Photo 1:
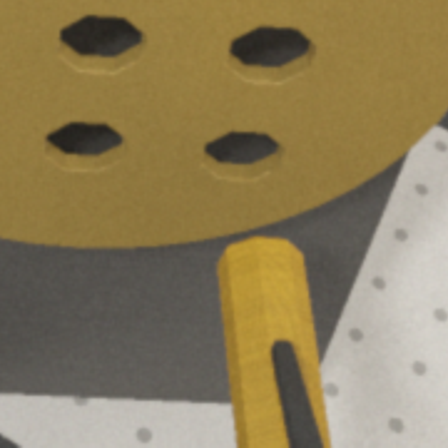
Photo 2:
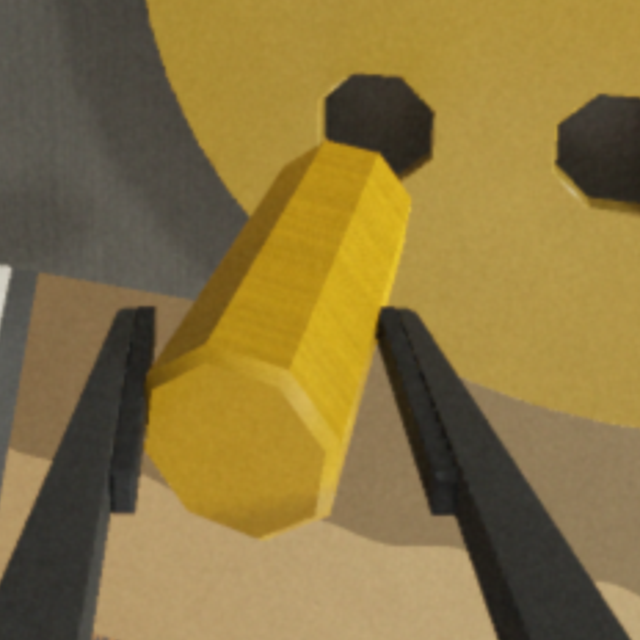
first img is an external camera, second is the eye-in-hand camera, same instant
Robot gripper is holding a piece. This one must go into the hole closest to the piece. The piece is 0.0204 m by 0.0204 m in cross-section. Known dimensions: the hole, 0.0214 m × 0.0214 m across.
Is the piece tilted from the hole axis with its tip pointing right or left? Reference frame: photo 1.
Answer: left

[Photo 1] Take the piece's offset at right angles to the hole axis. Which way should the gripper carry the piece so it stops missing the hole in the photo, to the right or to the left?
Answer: It should carry it to the left.

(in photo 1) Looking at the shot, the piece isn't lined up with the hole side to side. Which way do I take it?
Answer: Left

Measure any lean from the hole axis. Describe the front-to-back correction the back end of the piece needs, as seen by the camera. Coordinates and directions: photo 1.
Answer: Leaning toward the camera

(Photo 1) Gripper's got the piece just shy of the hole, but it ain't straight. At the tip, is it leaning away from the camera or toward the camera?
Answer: Toward

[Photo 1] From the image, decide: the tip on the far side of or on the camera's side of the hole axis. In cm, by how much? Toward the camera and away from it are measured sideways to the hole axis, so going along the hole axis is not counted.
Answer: 0.1 cm to the far side

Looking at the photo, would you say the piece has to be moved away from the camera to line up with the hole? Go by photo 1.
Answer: No

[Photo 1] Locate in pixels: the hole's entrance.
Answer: [242, 156]

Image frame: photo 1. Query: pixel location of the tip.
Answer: [259, 255]

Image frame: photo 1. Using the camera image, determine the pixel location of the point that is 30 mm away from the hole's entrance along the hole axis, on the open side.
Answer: [251, 253]

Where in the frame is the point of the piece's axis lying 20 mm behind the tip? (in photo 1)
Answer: [268, 328]

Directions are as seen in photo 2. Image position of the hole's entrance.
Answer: [374, 129]

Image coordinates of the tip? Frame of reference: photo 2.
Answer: [343, 202]

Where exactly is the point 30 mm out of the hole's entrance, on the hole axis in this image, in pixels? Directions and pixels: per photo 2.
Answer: [348, 190]

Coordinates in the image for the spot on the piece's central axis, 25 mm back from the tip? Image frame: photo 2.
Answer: [307, 284]

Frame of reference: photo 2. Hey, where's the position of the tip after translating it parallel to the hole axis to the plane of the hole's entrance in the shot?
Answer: [370, 139]

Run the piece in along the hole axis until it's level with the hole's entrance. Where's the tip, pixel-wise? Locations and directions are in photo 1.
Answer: [249, 158]
